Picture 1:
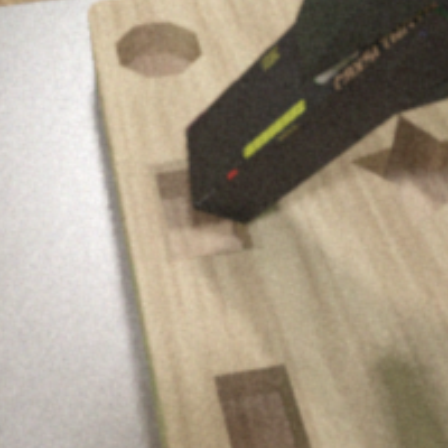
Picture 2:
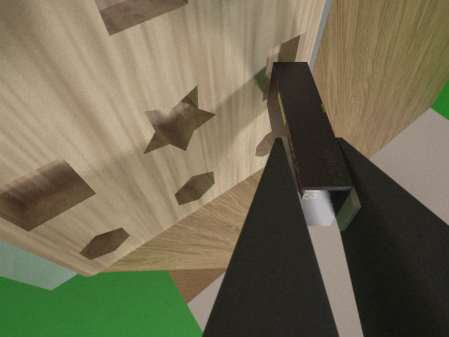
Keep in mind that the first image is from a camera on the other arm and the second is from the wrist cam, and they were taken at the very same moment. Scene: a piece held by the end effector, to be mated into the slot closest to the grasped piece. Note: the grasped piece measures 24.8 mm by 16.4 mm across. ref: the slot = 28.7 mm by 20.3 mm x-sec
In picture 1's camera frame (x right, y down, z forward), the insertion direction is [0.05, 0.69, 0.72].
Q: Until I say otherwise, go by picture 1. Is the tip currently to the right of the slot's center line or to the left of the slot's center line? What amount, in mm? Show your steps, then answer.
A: Tip at (212, 177), slot at (202, 203)
Gap along the axis ≈ 6.3 mm
Pushed straight in, it lands at (212, 192)
Its miss has a component of 9.4 px to the right
Scale that way ≈ 3.83 px/mm
Offset = 9.4 / 3.83 = 2.5 mm
So: Right, 2.5 mm

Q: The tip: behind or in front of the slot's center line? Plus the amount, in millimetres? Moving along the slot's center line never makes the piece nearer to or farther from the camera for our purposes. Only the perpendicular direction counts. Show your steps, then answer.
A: Picture 1: tip at (212, 177), slot at (202, 203)
Picture 2: tip at (285, 83), slot at (283, 69)
Let g be the gap along the axis, d the offset away from picture 1's camera, and s the offset to the right in picture 1
s ≈ 2.4 mm
In picture 1 it looks 6.9 mm out along the axis: 0.62 g + 0.79 d - 0.01 s = 6.9
In picture 2 it looks 4.5 mm across the axis (down is positive): 0.83 d + 0.56 s = 4.5
Solving: g = 6.3 mm, d = 3.8 mm
So: Behind, 3.8 mm

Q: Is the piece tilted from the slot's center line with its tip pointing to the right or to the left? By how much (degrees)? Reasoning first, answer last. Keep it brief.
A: Tip at (212, 177)
50 mm back along its center line: (351, 59)
If it were straight, that would be at (220, 22)
The difference has a component of 135.5 px to the right
At about 4.84 px/mm, that's 135.5 / 4.84 = 28.0 mm
Its tail end leans asin(28.0 / 50) = 34° that way, so its tip points to the left
So: Left, 34°

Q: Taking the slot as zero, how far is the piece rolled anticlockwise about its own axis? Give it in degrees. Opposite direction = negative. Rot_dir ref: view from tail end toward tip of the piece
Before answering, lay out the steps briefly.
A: Across its tip, its midline runs from (188, 169) to (235, 185)
Matched to the slot, that would run from (189, 171) to (235, 182)
So it's rolled about 6° clockwise
So: -6
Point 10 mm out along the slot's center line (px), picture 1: (203, 179)
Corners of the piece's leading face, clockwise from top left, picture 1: (185, 133), (230, 149), (241, 223), (192, 208)
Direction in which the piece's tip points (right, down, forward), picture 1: [-0.52, 0.54, 0.66]
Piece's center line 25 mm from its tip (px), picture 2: (293, 115)
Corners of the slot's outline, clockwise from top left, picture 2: (270, 53), (303, 36), (293, 82), (265, 97)
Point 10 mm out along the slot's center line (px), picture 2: (296, 79)
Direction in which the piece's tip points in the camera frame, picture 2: [-0.03, -0.77, 0.64]
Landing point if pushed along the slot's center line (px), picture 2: (277, 76)

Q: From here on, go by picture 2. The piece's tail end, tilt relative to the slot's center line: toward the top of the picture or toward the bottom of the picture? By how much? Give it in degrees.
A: Down, 18°

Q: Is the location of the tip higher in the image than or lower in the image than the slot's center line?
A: Lower

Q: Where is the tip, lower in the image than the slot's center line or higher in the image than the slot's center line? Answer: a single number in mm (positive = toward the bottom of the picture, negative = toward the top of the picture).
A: 4.5
